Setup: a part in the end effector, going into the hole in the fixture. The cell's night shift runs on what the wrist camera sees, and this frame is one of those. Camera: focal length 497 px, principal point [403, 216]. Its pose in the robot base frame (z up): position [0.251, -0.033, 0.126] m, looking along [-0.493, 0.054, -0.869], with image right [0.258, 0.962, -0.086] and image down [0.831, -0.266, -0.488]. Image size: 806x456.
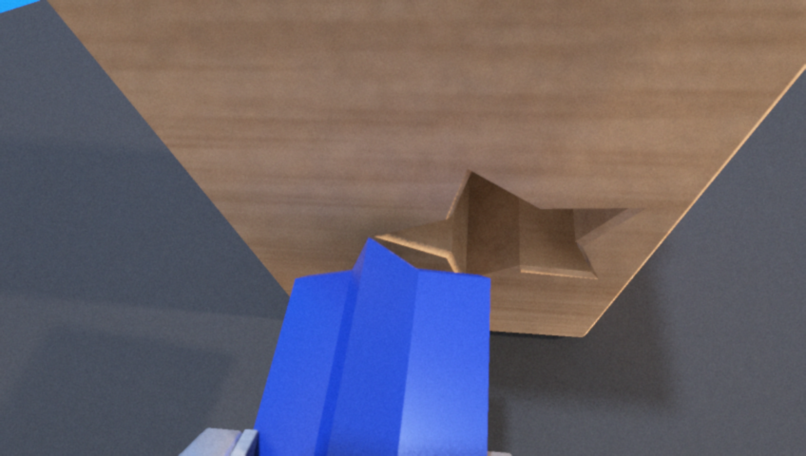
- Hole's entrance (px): [506, 243]
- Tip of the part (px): [396, 288]
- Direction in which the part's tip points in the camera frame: [0.12, -0.81, 0.58]
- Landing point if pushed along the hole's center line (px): [401, 238]

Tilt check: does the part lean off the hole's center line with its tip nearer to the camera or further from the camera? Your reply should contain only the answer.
Further

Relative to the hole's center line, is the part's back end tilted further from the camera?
No

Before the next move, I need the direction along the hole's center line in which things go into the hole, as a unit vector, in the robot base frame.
[-0.94, 0.35, 0.00]

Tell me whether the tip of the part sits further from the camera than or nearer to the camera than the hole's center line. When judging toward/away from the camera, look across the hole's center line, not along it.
Further

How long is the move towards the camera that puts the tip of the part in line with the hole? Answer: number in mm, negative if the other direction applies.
0.8

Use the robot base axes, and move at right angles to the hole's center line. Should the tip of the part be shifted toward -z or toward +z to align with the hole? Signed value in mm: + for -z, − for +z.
-0.4

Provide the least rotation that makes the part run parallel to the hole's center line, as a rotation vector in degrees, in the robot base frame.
[2, 6, 1]

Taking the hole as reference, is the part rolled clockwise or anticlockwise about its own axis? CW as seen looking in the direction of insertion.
Clockwise

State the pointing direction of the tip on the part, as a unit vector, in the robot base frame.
[-0.93, 0.36, -0.12]
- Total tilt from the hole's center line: 7°
